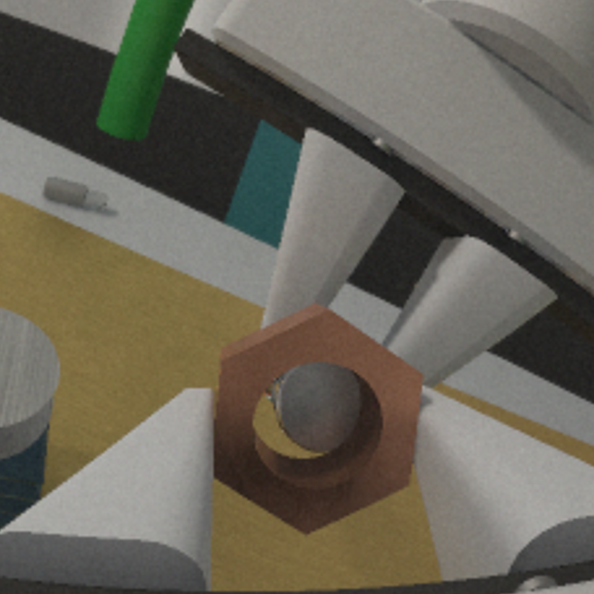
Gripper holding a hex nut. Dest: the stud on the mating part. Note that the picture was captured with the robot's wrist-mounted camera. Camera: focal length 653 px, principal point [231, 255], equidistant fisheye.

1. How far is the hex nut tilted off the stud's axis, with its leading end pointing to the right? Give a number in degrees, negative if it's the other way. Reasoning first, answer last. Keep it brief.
Leading end at [305, 404]
10 mm back along its center line: [312, 416]
If it were straight, that would be at [311, 412]
The difference has a component of 1.8 px to the right
At about 5.99 px/mm, that's 1.8 / 5.99 = 0.3 mm
Its back end leans asin(0.3 / 10) = 2° that way, so its leading end points to the left
Final answer: -2

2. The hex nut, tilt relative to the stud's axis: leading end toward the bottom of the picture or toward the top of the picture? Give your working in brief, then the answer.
Leading end at [305, 404]
10 mm back along its center line: [312, 416]
If it were straight, that would be at [311, 412]
The difference has a component of 4.4 px toward the bottom of the picture
At about 5.9 px/mm, that's 4.4 / 5.9 = 0.7 mm
Its back end leans asin(0.7 / 10) = 4° that way, so its leading end points toward the top of the picture
Final answer: up
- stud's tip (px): [328, 404]
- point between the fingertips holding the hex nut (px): [308, 398]
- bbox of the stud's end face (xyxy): [279, 355, 376, 451]
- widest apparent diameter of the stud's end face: 98 px
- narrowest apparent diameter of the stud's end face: 95 px
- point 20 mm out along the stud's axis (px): [345, 421]
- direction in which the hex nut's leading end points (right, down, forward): [-0.01, 0.02, 1.00]

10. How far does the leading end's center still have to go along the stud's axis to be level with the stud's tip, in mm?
Unclear when looking along the axis: roughly 0 to 13 mm. A look from the side would help.
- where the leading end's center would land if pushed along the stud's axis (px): [304, 403]
